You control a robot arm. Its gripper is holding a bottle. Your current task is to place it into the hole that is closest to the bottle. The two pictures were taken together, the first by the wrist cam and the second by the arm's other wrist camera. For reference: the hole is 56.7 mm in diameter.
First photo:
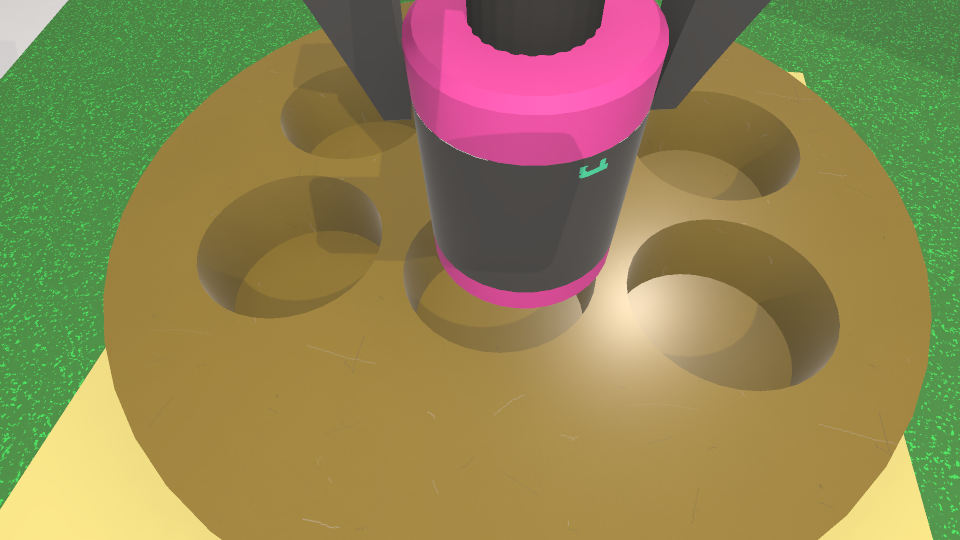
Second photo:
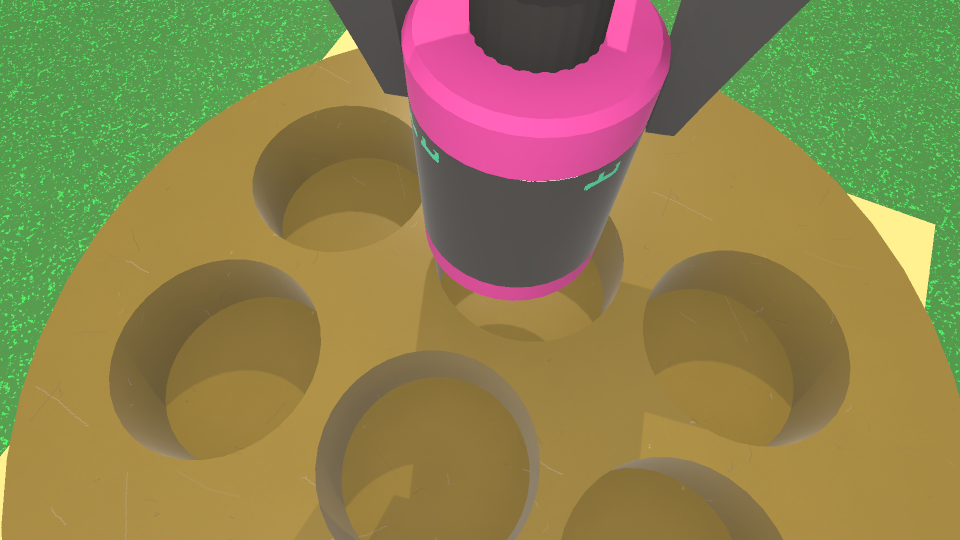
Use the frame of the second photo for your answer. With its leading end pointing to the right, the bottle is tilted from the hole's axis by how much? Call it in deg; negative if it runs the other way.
-0.4
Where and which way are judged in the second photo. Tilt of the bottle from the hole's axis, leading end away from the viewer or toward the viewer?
toward
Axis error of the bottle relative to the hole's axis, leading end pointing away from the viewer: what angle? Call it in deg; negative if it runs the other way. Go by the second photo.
-2.6
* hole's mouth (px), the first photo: [499, 266]
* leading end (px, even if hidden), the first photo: [521, 237]
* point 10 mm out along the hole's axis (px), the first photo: [499, 245]
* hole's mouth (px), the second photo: [529, 251]
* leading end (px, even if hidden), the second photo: [510, 226]
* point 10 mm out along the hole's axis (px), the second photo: [532, 235]
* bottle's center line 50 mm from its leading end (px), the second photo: [528, 90]
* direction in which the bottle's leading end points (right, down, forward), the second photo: [-0.02, 0.47, 0.88]
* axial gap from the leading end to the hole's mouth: 12.8 mm
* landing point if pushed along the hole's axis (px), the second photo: [508, 247]
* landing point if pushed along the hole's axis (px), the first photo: [520, 264]
